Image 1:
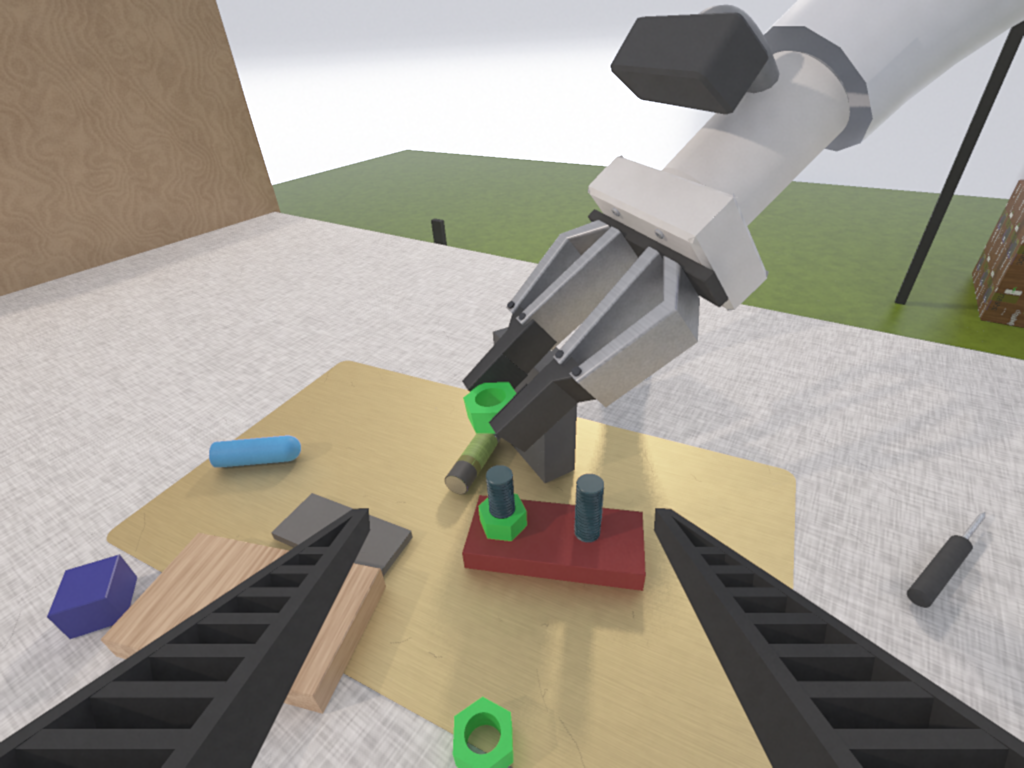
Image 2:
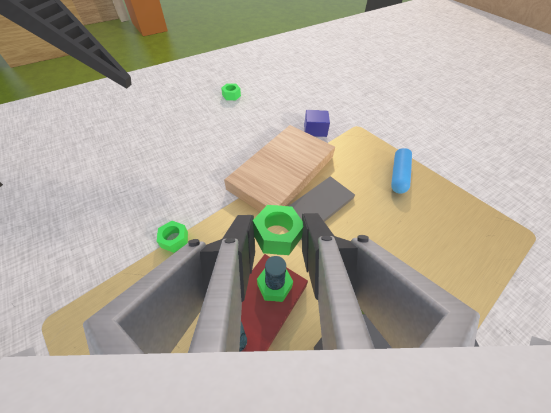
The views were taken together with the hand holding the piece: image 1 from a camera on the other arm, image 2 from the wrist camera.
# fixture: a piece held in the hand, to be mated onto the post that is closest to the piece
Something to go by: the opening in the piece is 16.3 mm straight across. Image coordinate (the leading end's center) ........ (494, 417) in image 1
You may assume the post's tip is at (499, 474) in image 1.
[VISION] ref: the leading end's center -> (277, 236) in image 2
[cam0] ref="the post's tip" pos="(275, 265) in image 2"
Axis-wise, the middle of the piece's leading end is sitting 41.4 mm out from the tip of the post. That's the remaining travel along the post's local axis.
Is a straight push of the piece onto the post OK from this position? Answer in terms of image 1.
No. Tilt the piece's upper end 5° right, pivoting on its leading end. Then slide it straight on.
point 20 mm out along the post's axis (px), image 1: (497, 448)
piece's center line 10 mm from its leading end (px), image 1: (491, 402)
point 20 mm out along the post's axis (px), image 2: (276, 252)
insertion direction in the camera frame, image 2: [-0.02, 0.59, 0.80]
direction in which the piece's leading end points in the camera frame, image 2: [-0.06, 0.66, 0.75]
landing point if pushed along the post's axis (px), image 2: (275, 265)
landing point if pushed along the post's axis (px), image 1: (499, 474)

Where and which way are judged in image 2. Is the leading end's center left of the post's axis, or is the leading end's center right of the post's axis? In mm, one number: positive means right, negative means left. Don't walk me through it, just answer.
0.0
